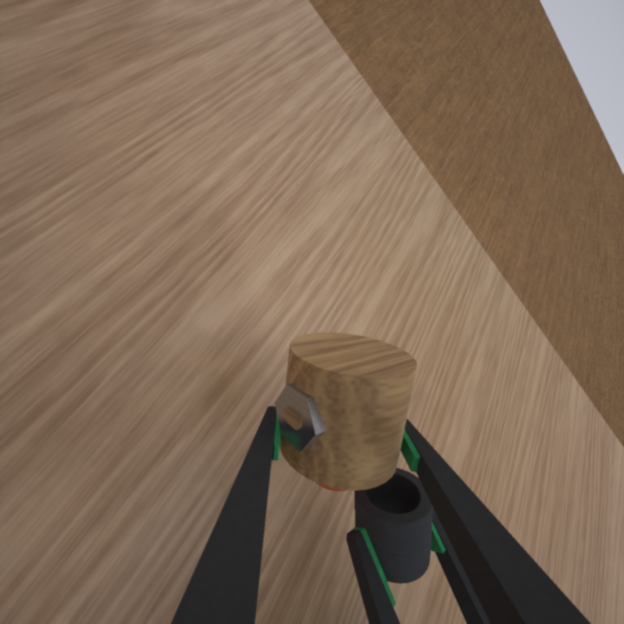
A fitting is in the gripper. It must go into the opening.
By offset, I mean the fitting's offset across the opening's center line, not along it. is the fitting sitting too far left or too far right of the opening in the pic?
too far left

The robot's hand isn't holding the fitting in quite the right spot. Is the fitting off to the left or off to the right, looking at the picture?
It's off to the left.

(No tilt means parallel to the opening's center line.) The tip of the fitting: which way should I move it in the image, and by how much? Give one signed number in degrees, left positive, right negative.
-9°

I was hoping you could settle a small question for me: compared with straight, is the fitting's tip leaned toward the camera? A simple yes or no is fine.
Yes

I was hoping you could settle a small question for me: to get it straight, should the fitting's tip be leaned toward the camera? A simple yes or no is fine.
No
